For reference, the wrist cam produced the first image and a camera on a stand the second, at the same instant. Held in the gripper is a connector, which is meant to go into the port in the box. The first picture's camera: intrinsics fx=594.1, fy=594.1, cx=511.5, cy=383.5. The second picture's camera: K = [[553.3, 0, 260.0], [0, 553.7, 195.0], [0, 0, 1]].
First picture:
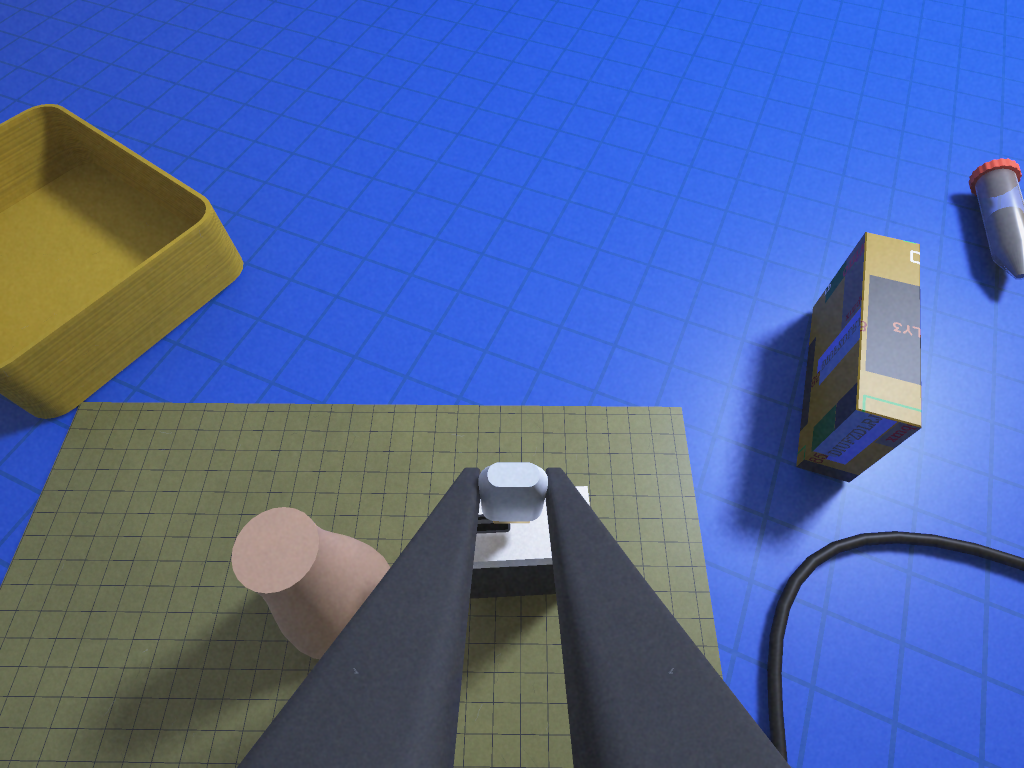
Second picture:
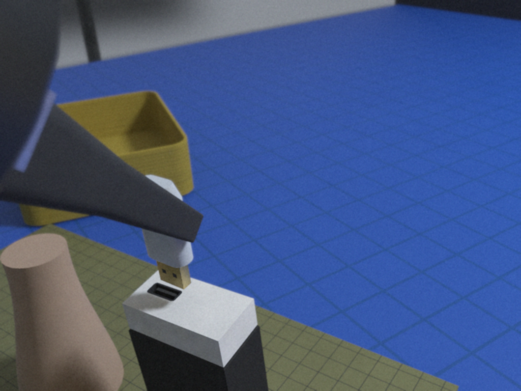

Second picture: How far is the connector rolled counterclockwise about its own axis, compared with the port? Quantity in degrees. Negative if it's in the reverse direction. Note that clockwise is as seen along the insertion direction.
-3
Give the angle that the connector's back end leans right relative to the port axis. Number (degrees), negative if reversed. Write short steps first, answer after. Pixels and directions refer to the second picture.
Tip at (175, 281)
30 mm back along its center line: (161, 215)
If it were straight, that would be at (160, 216)
The difference has a component of 1.4 px right
At about 2.9 px/mm, that's 1.4 / 2.9 = 0.5 mm
Its back end leans asin(0.5 / 30) = 1° that way, so its tip points left
Answer: 1
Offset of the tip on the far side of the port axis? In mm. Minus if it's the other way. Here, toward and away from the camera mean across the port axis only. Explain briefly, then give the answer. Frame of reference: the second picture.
The second picture: tip at (175, 281), port at (164, 291)
The first picture: tip at (511, 516), port at (489, 523)
Let g be the gap along the axis, d the offset away from the second picture's camera, and s the offset to the right in the second picture
s ≈ 5.1 mm
In the second picture it looks 2.5 mm out along the axis: 0.78 g + 0.63 d - 0.01 s = 2.5
In the first picture it looks 7.5 mm across the axis (right is positive): -0.66 d + 0.75 s = 7.5
Solving: g = 7.8 mm, d = -5.6 mm
Answer: -5.6
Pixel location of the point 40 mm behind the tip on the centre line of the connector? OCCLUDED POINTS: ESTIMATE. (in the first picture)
(513, 478)
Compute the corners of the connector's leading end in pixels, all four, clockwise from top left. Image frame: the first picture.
(493, 509), (529, 509), (530, 523), (493, 523)
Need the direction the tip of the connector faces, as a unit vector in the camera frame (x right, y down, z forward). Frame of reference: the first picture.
[-0.01, 0.45, 0.89]
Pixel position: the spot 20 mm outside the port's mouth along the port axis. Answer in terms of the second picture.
(154, 251)
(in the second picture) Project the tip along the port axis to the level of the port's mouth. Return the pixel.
(179, 297)
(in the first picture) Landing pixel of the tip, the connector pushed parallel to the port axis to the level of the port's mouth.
(511, 522)
